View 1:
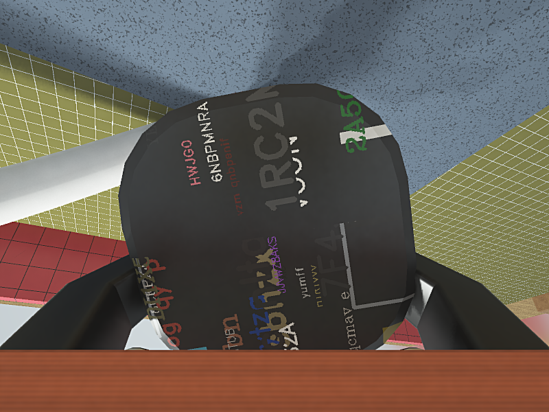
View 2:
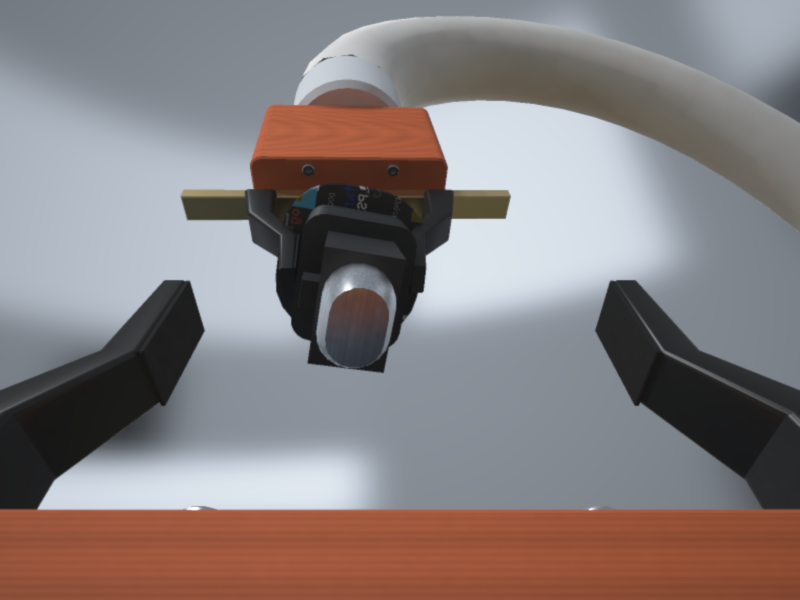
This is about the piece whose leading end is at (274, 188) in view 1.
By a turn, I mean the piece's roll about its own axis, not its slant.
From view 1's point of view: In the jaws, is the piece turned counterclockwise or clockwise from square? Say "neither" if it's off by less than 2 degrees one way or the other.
Counterclockwise
